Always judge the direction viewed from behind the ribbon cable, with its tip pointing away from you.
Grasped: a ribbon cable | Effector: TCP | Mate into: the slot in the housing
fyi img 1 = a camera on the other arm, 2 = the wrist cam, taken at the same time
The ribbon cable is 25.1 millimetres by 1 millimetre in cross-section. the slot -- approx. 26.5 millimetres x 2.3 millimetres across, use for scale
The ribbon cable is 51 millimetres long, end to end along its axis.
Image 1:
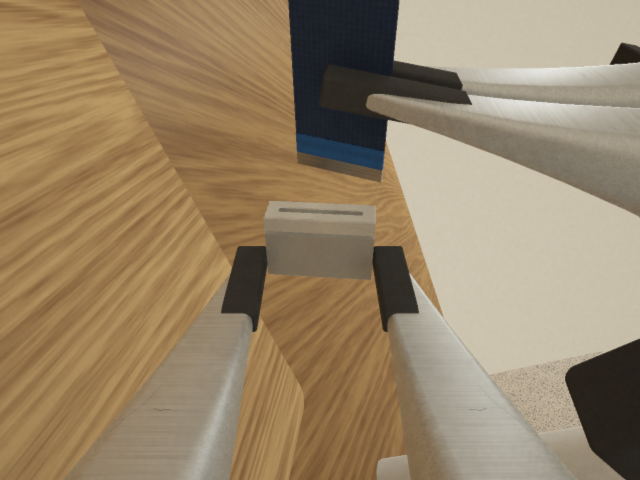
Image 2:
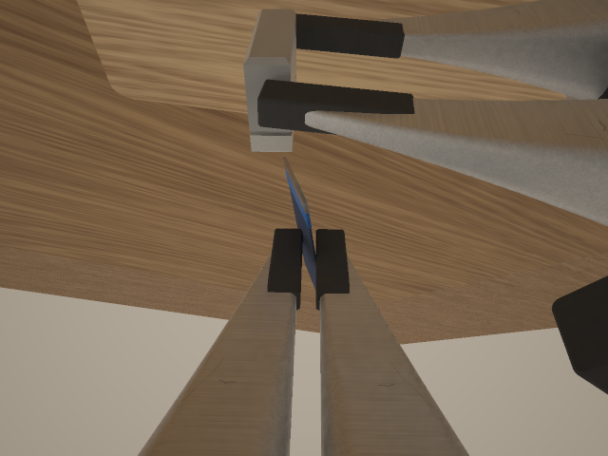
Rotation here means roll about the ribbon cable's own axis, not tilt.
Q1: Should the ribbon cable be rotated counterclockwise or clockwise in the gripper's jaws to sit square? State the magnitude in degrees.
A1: Counterclockwise, 17°
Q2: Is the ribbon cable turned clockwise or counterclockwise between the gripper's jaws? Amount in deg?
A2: Clockwise, 17°
